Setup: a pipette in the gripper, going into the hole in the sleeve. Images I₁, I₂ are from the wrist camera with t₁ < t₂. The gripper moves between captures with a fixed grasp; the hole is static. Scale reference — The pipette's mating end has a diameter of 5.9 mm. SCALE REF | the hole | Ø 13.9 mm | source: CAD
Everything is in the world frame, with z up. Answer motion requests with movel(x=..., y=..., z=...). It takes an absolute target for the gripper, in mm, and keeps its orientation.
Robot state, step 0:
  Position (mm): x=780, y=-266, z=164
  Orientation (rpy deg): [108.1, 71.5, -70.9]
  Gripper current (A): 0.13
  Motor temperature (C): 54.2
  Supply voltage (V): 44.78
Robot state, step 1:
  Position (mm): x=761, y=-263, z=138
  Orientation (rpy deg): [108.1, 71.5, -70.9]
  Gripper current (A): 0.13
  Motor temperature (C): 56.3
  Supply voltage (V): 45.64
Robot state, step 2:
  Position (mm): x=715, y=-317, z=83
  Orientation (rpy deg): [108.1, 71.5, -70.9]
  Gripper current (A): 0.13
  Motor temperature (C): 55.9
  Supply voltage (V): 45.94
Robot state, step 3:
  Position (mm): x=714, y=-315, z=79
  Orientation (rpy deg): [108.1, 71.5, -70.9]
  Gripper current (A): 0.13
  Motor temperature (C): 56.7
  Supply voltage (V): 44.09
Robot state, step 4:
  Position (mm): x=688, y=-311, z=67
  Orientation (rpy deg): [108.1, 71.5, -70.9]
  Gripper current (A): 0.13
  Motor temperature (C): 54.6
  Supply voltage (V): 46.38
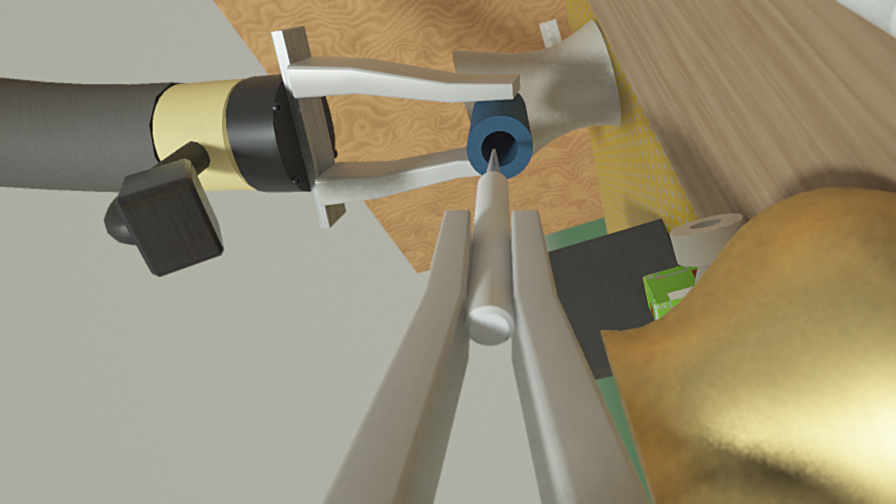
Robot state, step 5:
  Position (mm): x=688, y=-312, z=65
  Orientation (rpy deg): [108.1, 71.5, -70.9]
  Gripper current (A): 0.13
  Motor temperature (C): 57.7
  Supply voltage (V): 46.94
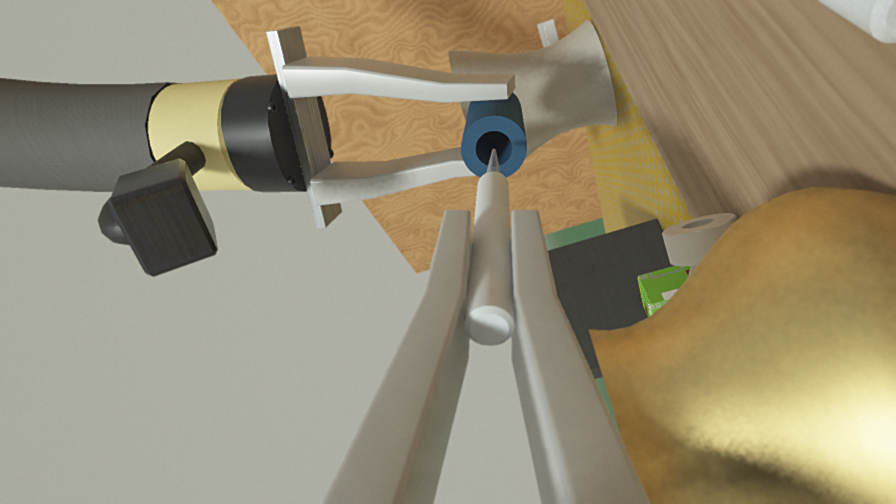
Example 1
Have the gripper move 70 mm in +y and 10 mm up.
movel(x=688, y=-242, z=75)
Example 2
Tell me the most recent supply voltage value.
46.94 V
